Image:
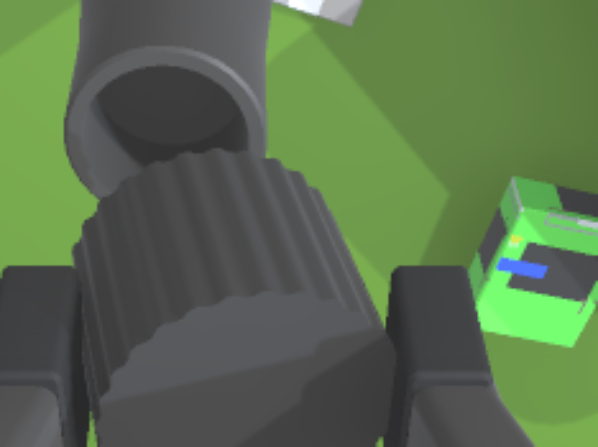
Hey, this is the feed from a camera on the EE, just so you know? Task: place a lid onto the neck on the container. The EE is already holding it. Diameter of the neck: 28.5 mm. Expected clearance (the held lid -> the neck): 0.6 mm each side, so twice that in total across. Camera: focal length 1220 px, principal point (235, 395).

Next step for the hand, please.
Swing the lid's rear end 12° left, pivoting on its leading end. Move the lid 6 mm left. Then push it straight on.
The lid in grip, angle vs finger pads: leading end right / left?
Left
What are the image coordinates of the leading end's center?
(205, 267)
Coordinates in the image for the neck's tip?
(165, 142)
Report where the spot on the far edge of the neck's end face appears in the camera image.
(162, 222)
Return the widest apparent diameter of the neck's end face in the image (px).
196 px
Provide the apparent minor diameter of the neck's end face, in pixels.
170 px
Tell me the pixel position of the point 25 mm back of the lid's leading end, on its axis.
(248, 404)
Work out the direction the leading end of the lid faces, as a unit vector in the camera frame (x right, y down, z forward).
[-0.20, -0.67, 0.71]
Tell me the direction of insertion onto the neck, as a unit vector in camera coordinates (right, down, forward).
[0.00, -0.68, 0.73]
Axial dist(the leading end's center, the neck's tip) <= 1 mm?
No
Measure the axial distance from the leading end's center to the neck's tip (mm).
28 mm
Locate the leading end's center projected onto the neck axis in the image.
(156, 263)
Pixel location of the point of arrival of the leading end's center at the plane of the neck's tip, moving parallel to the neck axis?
(209, 146)
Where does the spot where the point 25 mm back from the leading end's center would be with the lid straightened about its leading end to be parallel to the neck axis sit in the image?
(201, 408)
